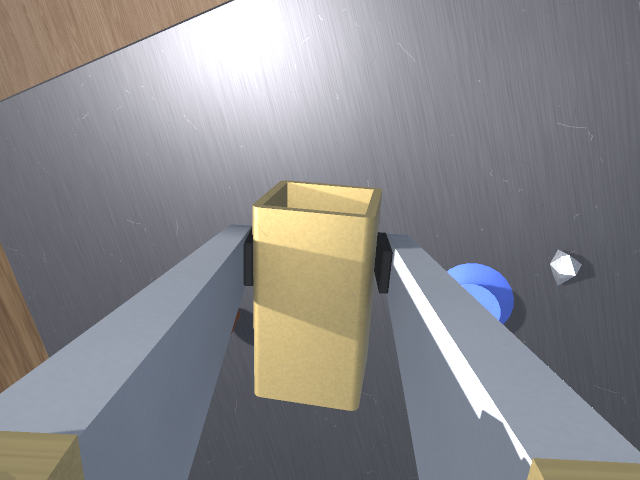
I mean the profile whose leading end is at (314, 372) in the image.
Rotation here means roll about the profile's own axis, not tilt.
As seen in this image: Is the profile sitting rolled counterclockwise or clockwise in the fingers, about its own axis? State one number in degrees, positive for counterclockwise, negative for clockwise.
-10
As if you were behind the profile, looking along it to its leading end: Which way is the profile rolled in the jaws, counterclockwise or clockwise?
clockwise
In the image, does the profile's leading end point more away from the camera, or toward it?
away
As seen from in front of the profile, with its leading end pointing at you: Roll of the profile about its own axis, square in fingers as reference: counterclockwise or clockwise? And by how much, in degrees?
counterclockwise, 10°
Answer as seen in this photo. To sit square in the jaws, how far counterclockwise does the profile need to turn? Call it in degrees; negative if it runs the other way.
10
